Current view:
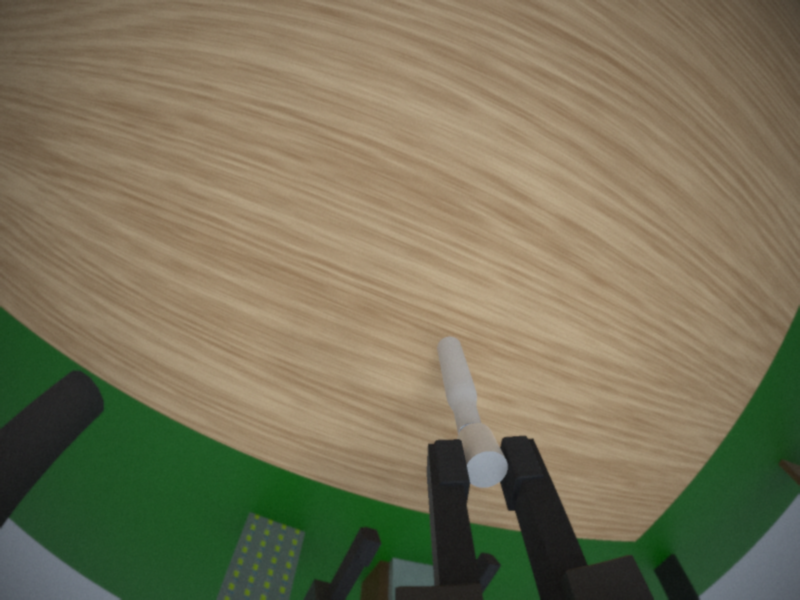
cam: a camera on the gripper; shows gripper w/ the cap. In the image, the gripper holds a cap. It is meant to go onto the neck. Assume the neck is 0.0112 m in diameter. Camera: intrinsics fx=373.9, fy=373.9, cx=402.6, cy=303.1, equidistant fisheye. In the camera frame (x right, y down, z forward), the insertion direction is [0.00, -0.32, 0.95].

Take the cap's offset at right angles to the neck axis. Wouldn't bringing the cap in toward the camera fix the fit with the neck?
No

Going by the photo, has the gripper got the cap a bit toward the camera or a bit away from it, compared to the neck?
A bit toward the camera, 2.8 mm.

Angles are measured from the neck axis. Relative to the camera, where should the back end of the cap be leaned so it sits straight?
Away from the camera

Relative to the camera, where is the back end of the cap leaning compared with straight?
Toward the camera

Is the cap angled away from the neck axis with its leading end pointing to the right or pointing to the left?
Left

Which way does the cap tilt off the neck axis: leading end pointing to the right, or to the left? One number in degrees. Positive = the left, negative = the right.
3
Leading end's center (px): (474, 439)
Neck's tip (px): (470, 432)
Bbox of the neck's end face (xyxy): [458, 422, 483, 442]
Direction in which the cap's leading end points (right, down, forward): [0.02, -0.09, 1.00]
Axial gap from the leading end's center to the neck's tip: 8.1 mm
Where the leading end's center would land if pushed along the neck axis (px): (472, 427)
